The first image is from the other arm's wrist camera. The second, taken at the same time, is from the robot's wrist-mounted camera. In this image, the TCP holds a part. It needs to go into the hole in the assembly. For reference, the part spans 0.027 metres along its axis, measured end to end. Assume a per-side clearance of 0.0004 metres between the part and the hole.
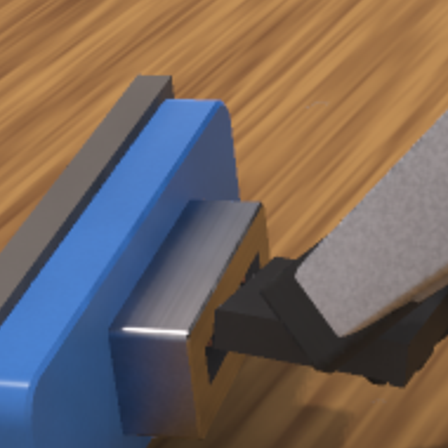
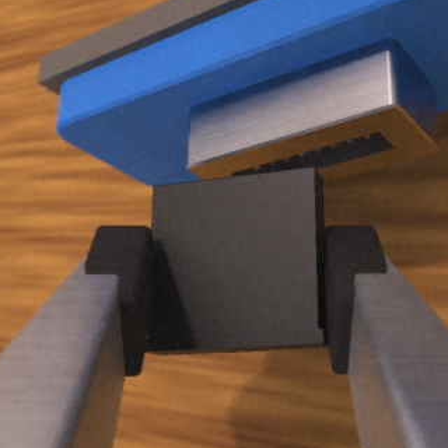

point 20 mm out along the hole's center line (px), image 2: (310, 277)
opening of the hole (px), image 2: (309, 161)
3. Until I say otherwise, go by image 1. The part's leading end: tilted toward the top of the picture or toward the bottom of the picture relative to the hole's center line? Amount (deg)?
7° up
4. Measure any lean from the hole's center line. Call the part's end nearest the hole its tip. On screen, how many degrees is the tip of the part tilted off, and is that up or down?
7°, up
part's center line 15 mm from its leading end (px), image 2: (236, 273)
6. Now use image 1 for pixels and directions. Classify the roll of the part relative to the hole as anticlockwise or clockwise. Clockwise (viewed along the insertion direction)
clockwise
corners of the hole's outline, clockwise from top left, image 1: (258, 249), (262, 286), (209, 387), (204, 348)
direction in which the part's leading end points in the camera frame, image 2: [-0.01, -0.97, 0.25]
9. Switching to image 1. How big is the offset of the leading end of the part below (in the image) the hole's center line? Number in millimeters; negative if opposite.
-2.3
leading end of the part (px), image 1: (243, 299)
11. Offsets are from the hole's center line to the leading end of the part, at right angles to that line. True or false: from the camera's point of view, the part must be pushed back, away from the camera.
True
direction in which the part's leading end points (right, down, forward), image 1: [-0.95, -0.13, 0.29]
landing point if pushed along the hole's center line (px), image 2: (237, 154)
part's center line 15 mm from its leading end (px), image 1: (347, 318)
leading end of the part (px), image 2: (236, 181)
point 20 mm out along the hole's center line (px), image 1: (368, 323)
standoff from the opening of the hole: 4.7 mm
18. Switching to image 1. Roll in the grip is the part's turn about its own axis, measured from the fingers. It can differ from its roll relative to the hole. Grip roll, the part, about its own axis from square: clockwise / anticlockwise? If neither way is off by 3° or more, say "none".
anticlockwise
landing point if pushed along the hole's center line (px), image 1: (211, 298)
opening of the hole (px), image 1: (235, 315)
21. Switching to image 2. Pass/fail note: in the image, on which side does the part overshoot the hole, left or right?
Left
